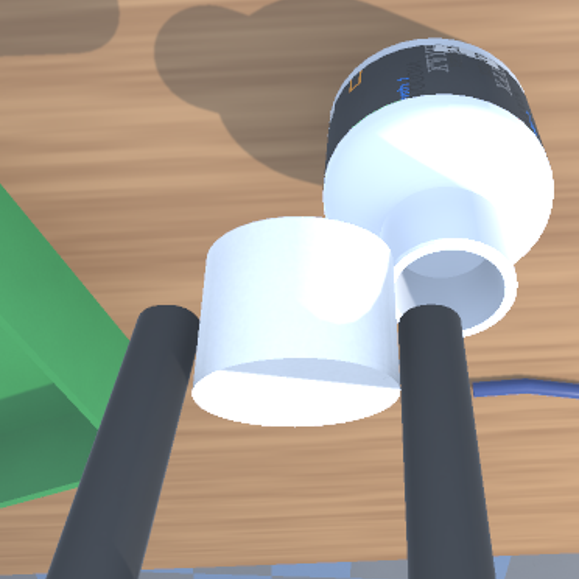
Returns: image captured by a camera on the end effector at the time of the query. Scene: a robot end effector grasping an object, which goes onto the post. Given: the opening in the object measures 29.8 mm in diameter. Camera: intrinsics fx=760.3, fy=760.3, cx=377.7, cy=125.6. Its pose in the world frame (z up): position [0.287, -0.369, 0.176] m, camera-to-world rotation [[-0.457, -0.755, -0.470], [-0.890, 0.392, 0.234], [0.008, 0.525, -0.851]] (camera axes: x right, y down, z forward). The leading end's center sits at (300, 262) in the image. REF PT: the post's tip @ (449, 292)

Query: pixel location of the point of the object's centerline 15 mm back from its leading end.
(298, 342)
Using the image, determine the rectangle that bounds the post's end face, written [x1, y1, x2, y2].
[384, 242, 514, 338]
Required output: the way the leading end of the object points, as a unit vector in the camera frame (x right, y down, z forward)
[-0.04, -0.79, 0.61]
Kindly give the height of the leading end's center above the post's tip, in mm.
9.0
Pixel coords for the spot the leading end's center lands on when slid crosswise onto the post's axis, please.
(453, 325)
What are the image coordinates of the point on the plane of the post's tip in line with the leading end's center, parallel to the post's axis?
(304, 231)
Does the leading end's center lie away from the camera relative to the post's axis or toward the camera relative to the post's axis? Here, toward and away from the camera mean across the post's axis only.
toward
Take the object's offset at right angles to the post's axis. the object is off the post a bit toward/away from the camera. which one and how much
toward, 16.5 mm
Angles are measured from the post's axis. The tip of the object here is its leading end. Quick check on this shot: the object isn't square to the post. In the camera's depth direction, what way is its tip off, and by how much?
Toward the camera, 21°
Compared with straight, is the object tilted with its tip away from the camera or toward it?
It's tilted with its tip toward the camera.
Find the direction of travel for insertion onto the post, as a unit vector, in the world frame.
[0.00, 0.00, -1.00]
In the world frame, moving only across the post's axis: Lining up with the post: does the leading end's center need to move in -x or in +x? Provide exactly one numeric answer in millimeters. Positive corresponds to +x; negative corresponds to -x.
-27.5
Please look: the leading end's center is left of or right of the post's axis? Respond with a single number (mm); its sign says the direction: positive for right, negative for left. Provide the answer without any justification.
-28.4
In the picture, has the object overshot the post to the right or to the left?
It has overshot to the left.
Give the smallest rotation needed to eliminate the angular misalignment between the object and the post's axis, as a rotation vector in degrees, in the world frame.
[8, 19, 0]
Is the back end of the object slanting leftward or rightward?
It slants rightward.
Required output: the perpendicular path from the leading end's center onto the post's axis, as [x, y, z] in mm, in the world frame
[-27.5, -18.0, 0.0]
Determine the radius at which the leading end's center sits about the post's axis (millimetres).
32.9
